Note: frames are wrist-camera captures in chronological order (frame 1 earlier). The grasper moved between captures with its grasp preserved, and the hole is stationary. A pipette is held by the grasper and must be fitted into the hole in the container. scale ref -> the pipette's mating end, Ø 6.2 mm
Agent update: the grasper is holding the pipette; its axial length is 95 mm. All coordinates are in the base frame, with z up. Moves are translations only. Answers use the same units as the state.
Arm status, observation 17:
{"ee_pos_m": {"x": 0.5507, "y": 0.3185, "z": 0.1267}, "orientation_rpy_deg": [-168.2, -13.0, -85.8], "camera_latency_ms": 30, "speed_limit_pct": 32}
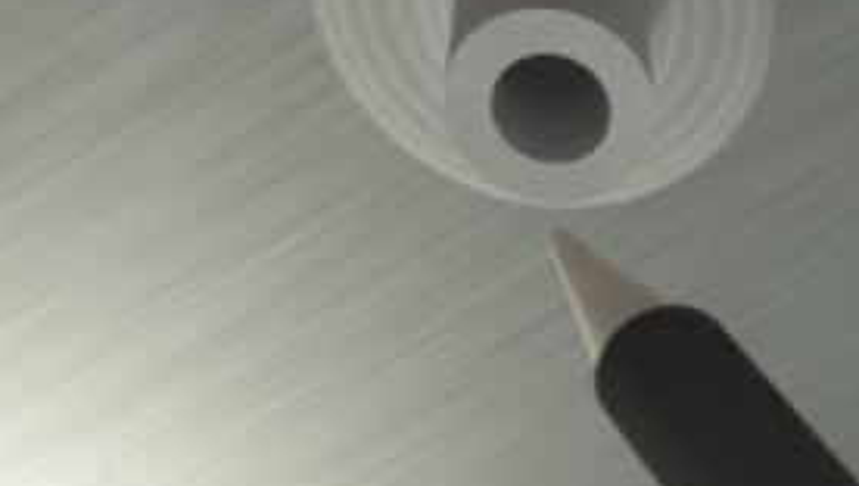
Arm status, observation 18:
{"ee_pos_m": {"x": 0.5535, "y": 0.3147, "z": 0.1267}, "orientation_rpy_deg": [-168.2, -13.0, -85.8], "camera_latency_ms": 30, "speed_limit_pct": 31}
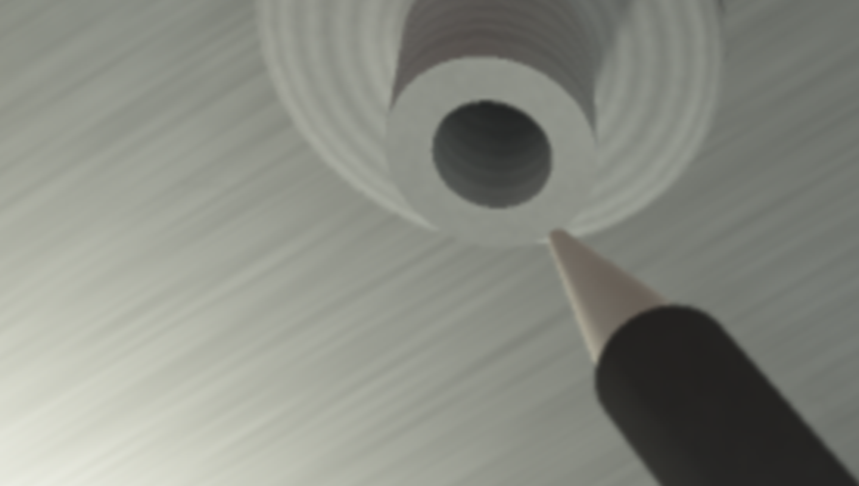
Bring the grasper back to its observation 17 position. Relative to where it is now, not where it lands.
{"x": -0.0028, "y": 0.0038, "z": 0.0000}
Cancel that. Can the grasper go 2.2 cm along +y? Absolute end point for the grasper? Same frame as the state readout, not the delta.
{"x": 0.5535, "y": 0.3367, "z": 0.1267}
